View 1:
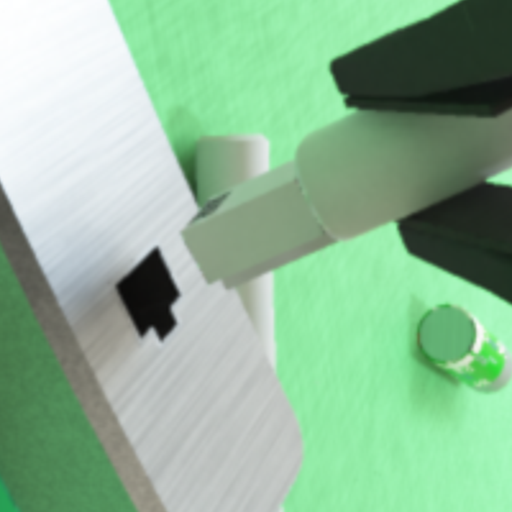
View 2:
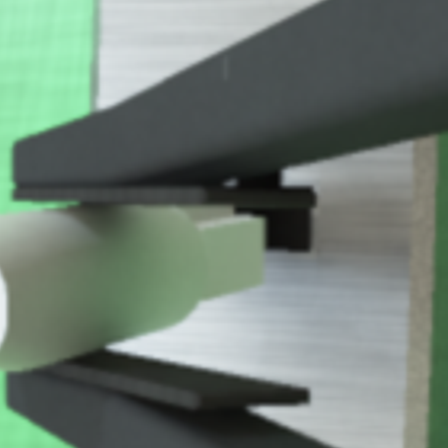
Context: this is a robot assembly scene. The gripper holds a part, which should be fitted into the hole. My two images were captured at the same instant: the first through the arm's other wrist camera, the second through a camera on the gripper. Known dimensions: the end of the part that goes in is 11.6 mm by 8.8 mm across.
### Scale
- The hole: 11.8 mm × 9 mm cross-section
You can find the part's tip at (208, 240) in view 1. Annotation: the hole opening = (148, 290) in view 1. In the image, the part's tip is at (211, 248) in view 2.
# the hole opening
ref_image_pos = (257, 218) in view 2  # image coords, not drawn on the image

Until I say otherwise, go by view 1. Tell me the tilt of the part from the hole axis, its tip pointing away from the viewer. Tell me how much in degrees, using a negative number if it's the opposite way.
-4
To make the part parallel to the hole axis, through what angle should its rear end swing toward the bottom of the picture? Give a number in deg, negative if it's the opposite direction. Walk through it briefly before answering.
Tip at (208, 240)
30 mm back along its center line: (446, 132)
If it were straight, that would be at (452, 163)
The difference has a component of 31.7 px toward the top of the picture
At about 9.63 px/mm, that's 31.7 / 9.63 = 3.3 mm
Its rear end leans asin(3.3 / 30) = 6° that way, so its tip points toward the bottom of the picture
=> 6
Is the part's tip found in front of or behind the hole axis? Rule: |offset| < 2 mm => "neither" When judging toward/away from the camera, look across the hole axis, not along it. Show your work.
View 1: tip at (208, 240), hole at (148, 290)
View 2: tip at (211, 248), hole at (257, 218)
Let g be the gap along the axis, d the offset away from view 1's camera, and s the offset downward in view 1
s ≈ -3.5 mm
In view 1 it looks 8.0 mm out along the axis: 0.85 g + 0.53 d + 0.01 s = 8.0
In view 2 it looks 4.5 mm out along the axis: 0.32 g + 0.91 d - 0.25 s = 4.5
Solving: g = 8.9 mm, d = 0.8 mm
=> neither
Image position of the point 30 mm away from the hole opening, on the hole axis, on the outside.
(383, 220)
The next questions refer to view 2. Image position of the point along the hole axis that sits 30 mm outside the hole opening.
(147, 214)
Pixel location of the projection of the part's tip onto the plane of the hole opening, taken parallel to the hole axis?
(240, 247)
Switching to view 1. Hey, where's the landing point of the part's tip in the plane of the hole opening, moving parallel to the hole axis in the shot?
(143, 260)
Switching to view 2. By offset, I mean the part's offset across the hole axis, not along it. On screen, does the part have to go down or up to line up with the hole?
Up
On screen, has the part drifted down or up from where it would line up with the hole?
Down
